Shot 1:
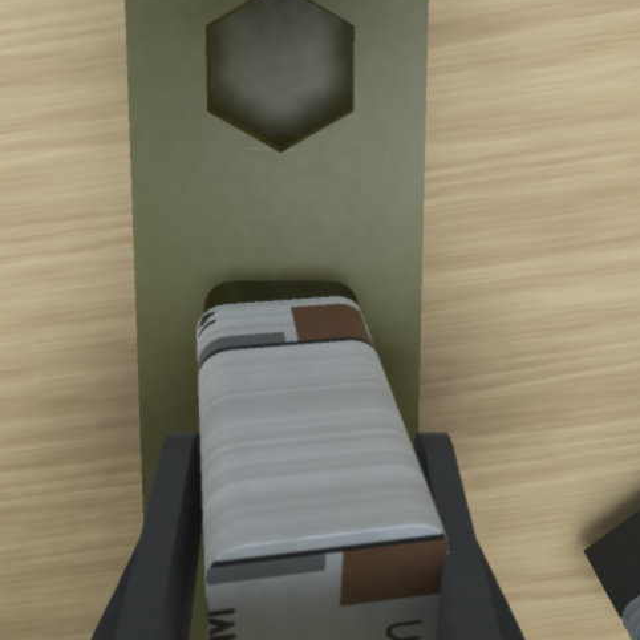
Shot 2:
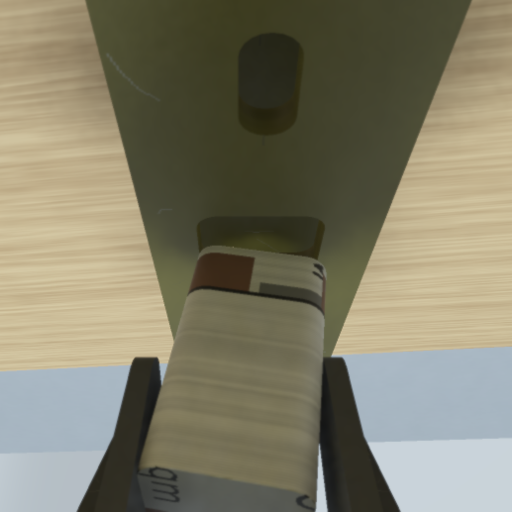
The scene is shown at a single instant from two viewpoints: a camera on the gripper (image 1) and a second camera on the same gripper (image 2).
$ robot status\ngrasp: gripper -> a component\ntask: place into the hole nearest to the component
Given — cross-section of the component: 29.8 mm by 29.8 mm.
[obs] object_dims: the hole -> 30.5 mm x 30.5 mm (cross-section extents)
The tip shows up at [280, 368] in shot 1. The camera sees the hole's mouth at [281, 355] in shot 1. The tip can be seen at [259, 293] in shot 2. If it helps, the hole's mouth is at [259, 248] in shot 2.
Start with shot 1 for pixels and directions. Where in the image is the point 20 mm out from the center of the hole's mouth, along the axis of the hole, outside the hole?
[277, 401]

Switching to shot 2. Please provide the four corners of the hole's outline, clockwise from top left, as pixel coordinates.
[194, 216], [328, 216], [313, 275], [201, 275]

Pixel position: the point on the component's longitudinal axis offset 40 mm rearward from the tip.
[232, 463]

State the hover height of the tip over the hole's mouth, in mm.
11.0 mm

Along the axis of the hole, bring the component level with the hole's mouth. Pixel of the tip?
[258, 252]

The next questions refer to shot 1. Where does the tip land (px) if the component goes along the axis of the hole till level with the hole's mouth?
[282, 344]

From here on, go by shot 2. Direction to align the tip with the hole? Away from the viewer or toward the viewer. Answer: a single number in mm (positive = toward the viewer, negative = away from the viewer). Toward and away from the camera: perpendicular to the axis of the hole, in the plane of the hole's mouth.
2.1

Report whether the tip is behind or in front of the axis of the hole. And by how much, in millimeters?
Behind, 2.1 mm

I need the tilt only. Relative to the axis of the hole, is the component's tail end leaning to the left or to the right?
Left

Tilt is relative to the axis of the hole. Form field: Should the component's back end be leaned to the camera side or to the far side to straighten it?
The back end should be leaned 15.4° to the far side.

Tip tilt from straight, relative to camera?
15.4° away from the camera.
